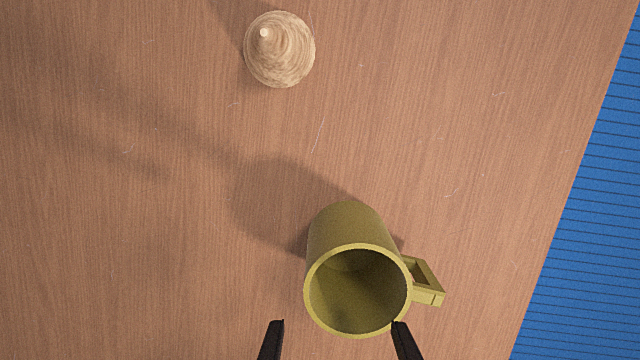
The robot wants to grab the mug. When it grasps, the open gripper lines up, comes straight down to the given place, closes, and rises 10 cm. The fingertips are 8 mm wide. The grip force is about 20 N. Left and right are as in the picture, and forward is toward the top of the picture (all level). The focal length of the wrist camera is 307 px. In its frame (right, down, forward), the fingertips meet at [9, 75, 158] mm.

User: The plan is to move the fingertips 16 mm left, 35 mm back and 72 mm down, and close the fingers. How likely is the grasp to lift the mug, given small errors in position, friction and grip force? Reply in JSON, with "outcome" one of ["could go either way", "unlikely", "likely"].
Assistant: {"outcome": "unlikely"}
